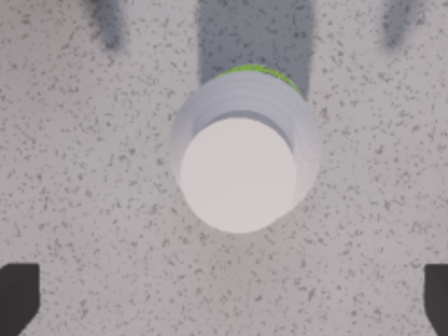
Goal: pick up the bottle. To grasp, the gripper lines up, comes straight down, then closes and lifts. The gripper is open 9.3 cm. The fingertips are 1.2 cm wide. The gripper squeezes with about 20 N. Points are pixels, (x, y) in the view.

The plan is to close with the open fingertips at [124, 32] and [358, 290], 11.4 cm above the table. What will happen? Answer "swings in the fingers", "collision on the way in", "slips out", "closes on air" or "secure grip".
secure grip
